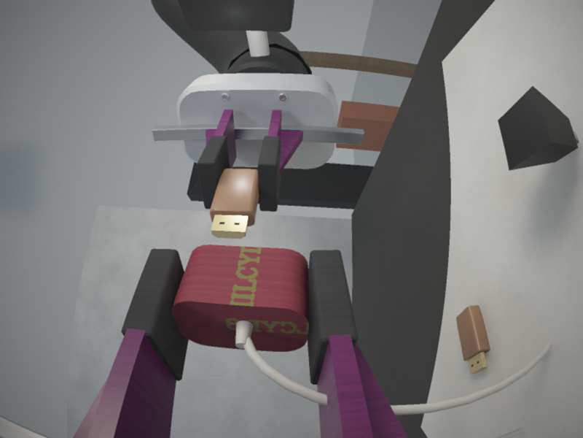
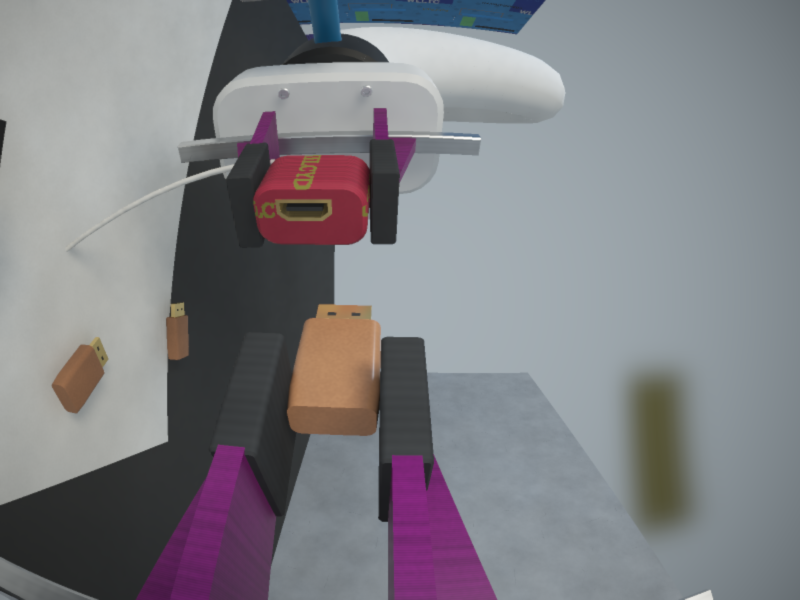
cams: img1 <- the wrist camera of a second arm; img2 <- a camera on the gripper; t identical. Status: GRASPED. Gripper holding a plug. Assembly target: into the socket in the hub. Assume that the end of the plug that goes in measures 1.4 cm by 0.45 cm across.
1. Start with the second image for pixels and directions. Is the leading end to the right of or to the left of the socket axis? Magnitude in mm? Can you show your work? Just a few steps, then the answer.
Leading end at (345, 311), socket at (303, 210)
Gap along the axis ≈ 28.2 mm
Pushed straight in, it lands at (352, 248)
Its miss has a component of 55.8 px right
Scale that way ≈ 3.24 px/mm
Offset = 55.8 / 3.24 = 17.2 mm
Answer: 17.2 mm right

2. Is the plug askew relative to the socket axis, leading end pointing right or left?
Right

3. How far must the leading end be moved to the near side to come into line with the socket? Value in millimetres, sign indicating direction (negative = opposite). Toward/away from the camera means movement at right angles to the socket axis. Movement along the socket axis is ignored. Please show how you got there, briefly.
The second image: leading end at (345, 311), socket at (303, 210)
The first image: leading end at (228, 235), socket at (253, 264)
Let g be the gap along the axis, d the offset away from the second image's camera, and s the offset to the right in the second image
s ≈ 17.2 mm
In the second image it looks 22.1 mm out along the axis: 0.54 g + 0.83 d - 0.1 s = 22.1
In the first image it looks 9.8 mm out along the axis: 0.74 g - 0.63 d - 0.26 s = 9.8
Solving: g = 28.1 mm, d = 10.4 mm
Answer: 10.4

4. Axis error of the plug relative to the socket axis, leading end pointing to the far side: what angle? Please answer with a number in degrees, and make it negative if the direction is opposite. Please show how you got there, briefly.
If it were straight, the plug would be seen about 45° from end-on
It's seen about 37° from end-on
Its back end leans 45 - 37 = 8° to the near side, so its leading end points to the far side
Answer: 8
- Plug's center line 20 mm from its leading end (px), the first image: (235, 200)
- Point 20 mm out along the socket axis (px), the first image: (260, 222)
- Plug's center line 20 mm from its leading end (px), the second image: (338, 362)
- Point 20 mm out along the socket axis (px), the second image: (291, 249)
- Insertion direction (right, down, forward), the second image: [-0.02, -0.68, 0.73]
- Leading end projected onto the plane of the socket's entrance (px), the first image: (213, 290)
